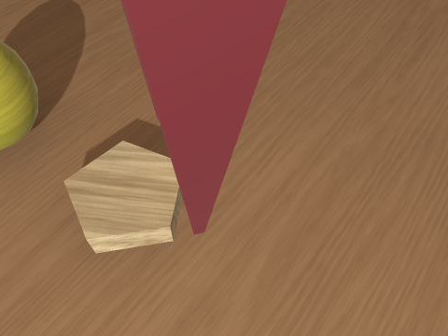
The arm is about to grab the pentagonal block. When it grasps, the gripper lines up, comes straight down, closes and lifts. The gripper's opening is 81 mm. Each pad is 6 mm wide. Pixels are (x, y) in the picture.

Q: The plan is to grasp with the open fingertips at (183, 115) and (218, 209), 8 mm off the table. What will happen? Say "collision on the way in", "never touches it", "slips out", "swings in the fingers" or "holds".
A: never touches it
